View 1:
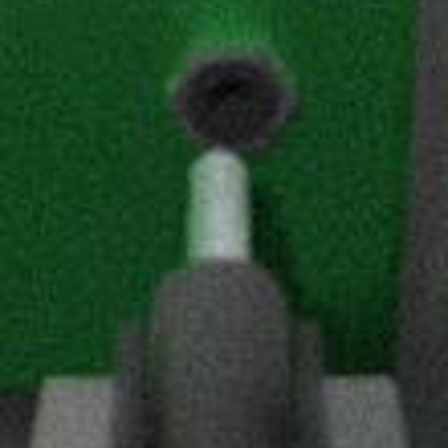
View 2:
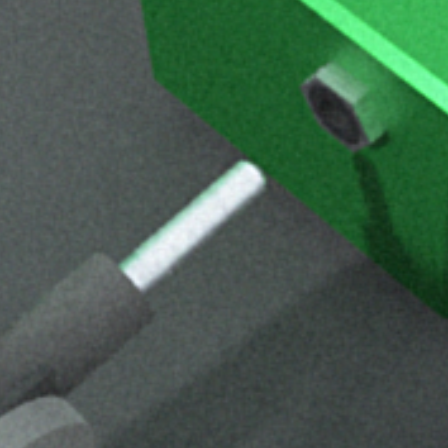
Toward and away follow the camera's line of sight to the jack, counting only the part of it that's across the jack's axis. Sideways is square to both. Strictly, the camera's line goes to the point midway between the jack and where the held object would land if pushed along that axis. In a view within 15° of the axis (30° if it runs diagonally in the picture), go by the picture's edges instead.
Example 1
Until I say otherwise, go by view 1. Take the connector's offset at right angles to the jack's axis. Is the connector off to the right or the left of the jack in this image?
The left
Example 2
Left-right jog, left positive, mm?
-1.0 mm
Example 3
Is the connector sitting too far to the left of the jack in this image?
Yes
